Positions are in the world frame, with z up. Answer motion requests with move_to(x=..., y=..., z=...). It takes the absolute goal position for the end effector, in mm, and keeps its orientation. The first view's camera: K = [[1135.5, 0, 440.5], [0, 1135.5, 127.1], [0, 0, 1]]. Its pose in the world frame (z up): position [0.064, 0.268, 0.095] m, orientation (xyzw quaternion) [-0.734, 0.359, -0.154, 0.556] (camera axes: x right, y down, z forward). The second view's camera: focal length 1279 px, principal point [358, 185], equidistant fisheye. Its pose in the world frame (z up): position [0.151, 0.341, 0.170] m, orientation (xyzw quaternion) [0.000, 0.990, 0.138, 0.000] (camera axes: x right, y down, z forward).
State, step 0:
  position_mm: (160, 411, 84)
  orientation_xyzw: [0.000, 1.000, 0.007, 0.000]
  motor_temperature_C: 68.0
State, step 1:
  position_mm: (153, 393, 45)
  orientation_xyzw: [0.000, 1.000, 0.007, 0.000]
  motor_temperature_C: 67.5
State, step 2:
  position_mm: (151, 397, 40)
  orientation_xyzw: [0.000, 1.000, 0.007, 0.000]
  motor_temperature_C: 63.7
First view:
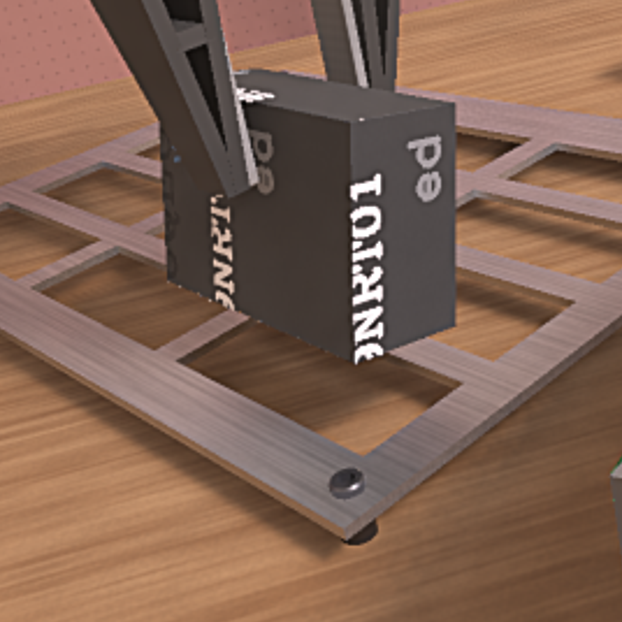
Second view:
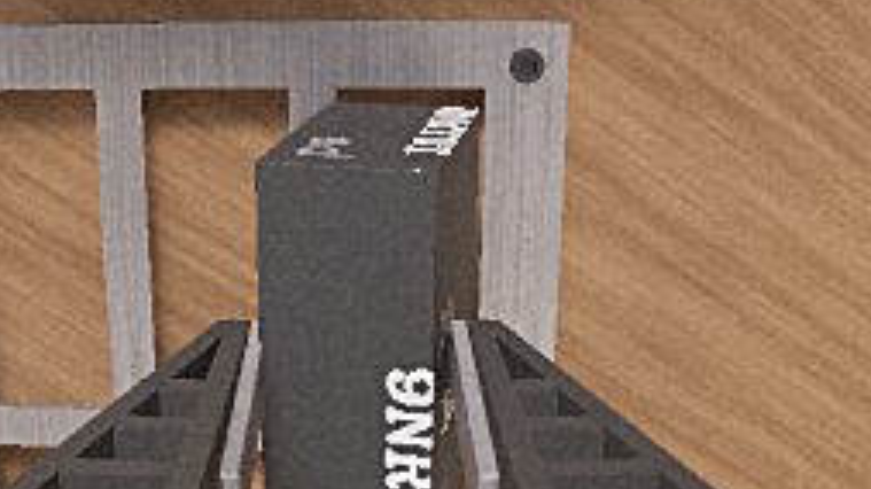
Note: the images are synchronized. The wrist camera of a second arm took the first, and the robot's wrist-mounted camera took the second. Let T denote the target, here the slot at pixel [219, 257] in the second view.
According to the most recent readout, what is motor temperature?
63.7 C
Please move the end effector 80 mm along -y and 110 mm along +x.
move_to(x=261, y=317, z=40)
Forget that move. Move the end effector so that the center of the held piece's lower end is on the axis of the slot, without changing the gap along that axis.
move_to(x=175, y=398, z=40)
